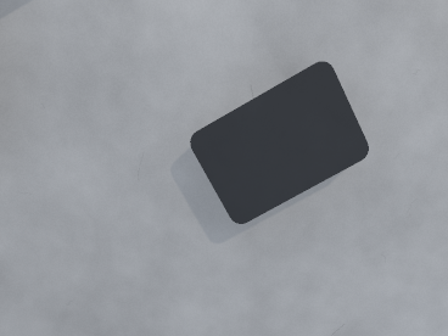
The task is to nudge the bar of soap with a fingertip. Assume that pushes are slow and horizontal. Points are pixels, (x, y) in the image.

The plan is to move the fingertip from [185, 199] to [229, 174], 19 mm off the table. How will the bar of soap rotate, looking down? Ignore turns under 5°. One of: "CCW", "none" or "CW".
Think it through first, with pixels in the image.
In the image, it goes mostly right.
The center of mass is at [279, 147].
The push's line passes through the center of mass.
Pushing right, through the center of mass, slides it with almost no turn.
Answer: none
